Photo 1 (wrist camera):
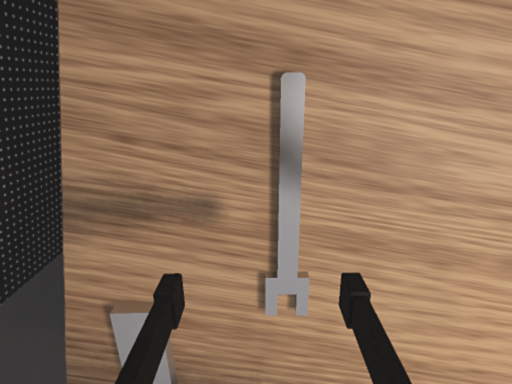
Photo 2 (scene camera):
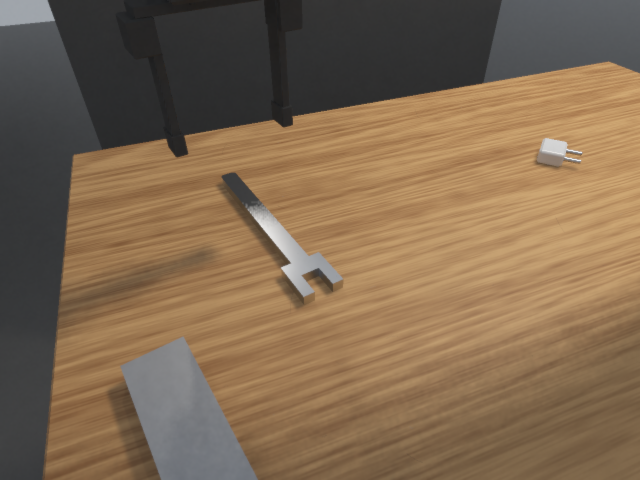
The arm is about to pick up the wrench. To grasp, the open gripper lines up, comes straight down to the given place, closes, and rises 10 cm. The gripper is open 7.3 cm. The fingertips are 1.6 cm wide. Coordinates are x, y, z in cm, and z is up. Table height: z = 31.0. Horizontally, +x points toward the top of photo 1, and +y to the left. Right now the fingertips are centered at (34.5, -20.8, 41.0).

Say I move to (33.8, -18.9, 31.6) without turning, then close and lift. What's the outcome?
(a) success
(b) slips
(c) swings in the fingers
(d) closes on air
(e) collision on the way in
e
